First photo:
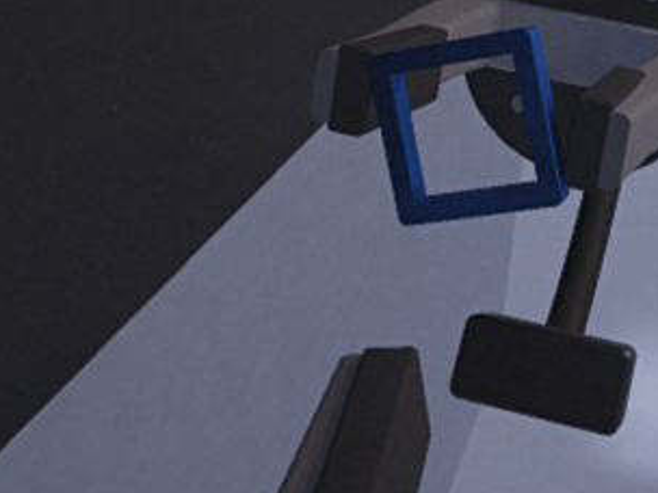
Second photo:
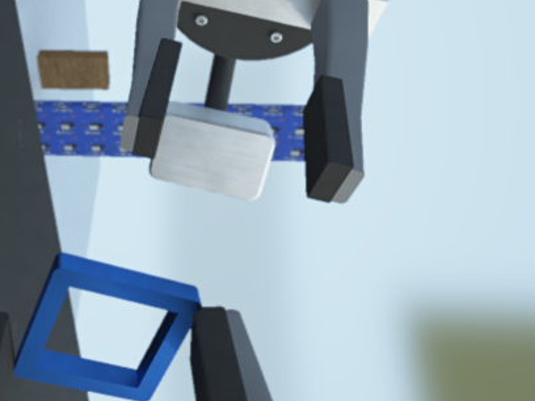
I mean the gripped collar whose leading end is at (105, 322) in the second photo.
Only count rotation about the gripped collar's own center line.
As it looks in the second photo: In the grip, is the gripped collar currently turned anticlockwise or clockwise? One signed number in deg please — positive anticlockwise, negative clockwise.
-21.5
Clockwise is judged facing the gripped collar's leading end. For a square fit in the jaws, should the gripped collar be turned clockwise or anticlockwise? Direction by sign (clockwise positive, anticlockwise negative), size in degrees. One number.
21.5
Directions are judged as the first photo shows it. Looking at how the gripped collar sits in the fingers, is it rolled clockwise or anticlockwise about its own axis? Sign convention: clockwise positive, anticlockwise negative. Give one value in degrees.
-21.5
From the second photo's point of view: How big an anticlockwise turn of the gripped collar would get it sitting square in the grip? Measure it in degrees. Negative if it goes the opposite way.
21.5
